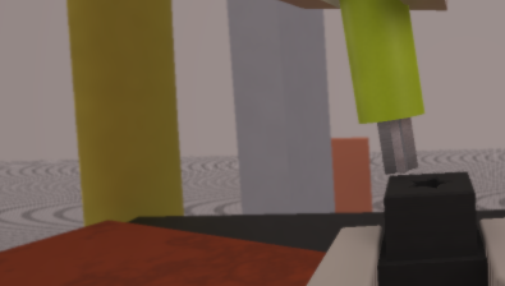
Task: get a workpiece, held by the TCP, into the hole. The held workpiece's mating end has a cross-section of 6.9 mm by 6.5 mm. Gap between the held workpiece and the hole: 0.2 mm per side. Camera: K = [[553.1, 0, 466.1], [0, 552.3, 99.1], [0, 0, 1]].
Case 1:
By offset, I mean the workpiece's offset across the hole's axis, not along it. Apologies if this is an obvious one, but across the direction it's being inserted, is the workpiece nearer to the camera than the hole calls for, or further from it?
further
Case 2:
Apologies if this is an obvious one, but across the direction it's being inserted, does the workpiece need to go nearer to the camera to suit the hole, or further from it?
nearer
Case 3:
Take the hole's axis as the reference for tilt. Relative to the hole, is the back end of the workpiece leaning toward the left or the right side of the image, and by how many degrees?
Toward the left side, 6 degrees
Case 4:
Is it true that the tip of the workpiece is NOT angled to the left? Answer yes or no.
yes
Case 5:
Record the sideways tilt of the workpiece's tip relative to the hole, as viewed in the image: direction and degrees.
Right, 6°
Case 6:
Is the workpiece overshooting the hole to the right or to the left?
left
